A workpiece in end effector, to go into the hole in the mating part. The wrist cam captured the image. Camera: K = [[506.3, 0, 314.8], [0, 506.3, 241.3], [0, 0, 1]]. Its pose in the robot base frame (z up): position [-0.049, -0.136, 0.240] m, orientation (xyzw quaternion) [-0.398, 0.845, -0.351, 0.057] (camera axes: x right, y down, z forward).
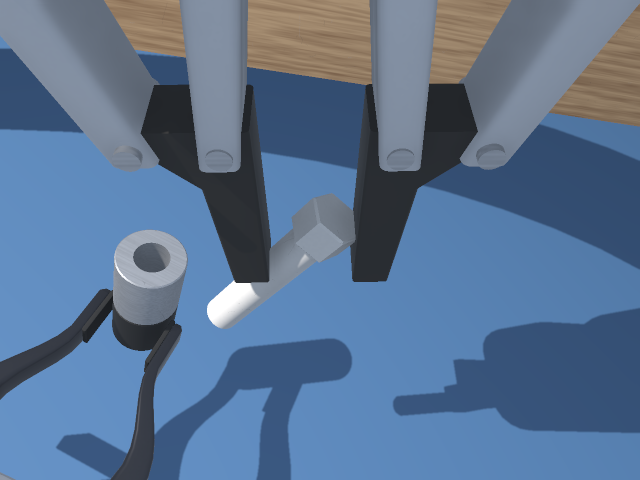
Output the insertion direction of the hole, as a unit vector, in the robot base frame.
[0.14, 0.06, -0.99]
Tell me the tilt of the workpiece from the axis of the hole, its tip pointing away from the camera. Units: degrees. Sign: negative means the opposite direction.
-2
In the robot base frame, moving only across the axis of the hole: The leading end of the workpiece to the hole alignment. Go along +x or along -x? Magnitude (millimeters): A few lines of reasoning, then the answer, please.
Move right ≈ -23.4 mm, along [-0.70, -0.70, -0.14]
Move farther from the camera ≈ 22.2 mm, along [0.70, -0.71, 0.05]
x: -23.4 × -0.7 + 22.2 × 0.7 = 31.9 mm
=> +x, 31.9 mm
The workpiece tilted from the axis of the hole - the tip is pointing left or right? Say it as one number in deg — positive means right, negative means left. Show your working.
Tip at (220, 314)
50 mm back along its center line: (329, 223)
If it were straight, that would be at (262, 204)
The difference has a component of 72.8 px right
At about 4.55 px/mm, that's 72.8 / 4.55 = 16.0 mm
Its tail end leans asin(16.0 / 50) = 19° that way, so its tip points left
=> -19
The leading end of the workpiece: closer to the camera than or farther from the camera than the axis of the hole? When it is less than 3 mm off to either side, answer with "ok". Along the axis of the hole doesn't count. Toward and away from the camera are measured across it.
Closer
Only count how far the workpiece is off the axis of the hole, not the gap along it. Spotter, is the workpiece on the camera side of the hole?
Yes
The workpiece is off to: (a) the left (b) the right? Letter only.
b
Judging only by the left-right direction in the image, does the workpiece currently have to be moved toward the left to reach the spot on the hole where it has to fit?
Yes
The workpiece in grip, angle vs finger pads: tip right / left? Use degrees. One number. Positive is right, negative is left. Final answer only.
-37
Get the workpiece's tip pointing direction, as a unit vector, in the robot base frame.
[0.33, 0.30, -0.89]
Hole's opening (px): (152, 257)
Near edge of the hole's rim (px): (147, 272)
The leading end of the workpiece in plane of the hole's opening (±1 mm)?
No
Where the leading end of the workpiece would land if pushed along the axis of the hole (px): (213, 333)
